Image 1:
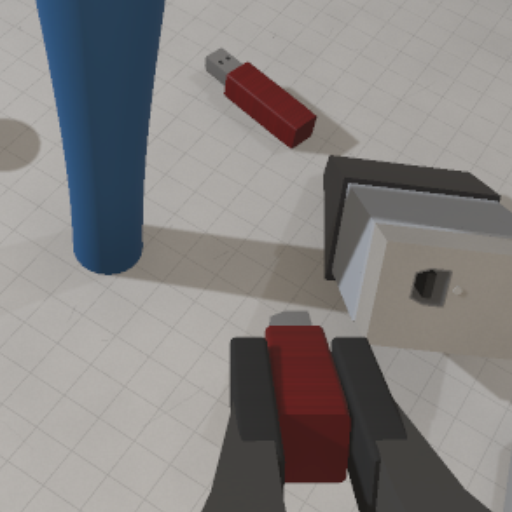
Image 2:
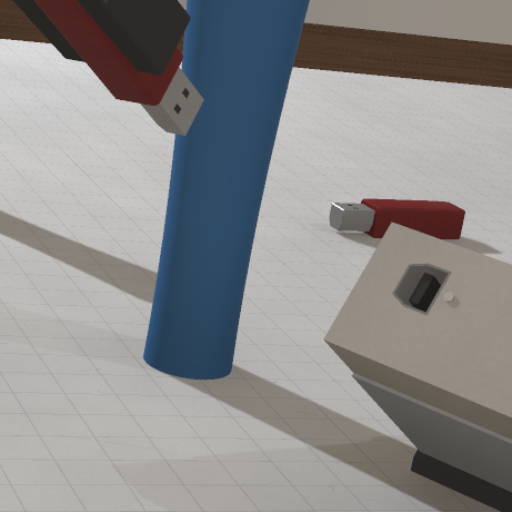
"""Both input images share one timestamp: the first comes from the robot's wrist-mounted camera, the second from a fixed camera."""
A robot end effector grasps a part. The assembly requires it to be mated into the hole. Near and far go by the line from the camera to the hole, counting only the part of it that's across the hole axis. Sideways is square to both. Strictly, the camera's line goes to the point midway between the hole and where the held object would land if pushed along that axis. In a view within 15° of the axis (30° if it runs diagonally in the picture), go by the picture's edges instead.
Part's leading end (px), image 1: [288, 329]
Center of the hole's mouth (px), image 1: [430, 287]
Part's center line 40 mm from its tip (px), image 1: [308, 428]
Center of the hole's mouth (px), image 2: [419, 286]
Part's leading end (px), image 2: [179, 115]
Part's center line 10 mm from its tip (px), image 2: [155, 84]
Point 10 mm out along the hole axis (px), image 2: [401, 261]
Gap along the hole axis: 40.3 mm
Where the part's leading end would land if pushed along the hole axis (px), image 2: [268, 220]
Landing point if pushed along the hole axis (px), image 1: [273, 262]
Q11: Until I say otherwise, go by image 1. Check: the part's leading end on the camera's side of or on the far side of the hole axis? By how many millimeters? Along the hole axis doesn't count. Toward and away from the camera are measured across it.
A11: Camera's side, 23.2 mm
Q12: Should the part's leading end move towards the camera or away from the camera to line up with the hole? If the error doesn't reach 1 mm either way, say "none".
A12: Away
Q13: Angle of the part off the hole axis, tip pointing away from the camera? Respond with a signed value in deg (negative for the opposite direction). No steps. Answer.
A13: 2
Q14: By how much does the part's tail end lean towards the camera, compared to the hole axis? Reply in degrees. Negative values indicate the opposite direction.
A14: 2
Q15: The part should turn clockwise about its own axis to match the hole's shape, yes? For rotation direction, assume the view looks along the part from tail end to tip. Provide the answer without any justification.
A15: Yes
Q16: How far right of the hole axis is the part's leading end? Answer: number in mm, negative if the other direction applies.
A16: -30.9
